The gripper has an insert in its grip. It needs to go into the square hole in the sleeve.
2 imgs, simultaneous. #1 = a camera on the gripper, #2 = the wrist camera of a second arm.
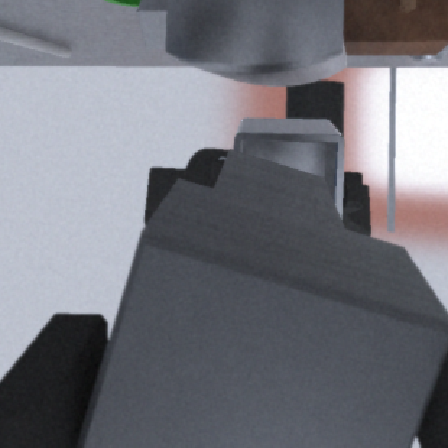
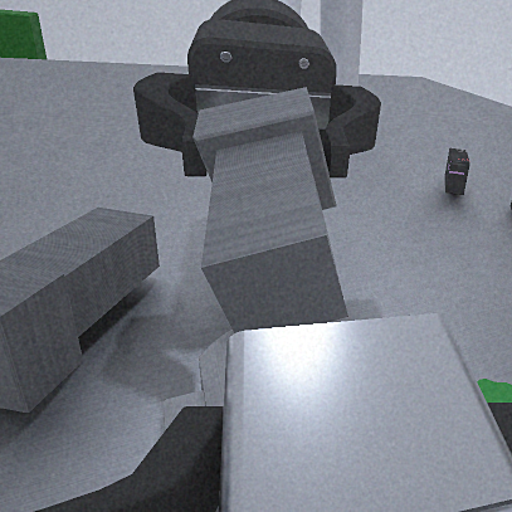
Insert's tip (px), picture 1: (262, 208)
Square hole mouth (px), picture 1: (288, 187)
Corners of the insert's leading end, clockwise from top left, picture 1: (229, 148), (324, 177), (293, 267), (201, 239)
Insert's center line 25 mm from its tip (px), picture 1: (260, 241)
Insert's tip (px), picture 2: (281, 294)
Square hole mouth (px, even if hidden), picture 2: (335, 389)
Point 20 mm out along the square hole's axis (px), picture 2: (322, 313)
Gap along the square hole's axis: 29.0 mm
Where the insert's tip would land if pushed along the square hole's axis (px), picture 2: (290, 401)
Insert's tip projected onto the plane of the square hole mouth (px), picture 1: (263, 182)

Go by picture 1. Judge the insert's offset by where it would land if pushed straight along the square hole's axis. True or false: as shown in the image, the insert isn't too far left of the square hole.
False

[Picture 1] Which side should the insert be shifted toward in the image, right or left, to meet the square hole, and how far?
Right, 8.5 mm

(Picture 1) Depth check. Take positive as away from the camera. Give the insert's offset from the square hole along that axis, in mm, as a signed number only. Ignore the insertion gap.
-2.3

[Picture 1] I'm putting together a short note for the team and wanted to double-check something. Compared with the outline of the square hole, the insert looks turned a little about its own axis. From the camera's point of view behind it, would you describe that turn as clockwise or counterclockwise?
Clockwise

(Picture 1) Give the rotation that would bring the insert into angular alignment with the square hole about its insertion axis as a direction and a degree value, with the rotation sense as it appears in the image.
anticlockwise 16 deg

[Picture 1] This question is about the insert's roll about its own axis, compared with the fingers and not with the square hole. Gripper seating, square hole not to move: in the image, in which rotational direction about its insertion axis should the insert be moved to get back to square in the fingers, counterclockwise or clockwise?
Counterclockwise

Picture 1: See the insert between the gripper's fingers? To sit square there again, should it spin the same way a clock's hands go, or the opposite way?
It should spin the opposite way to a clock's hands, by 16°.
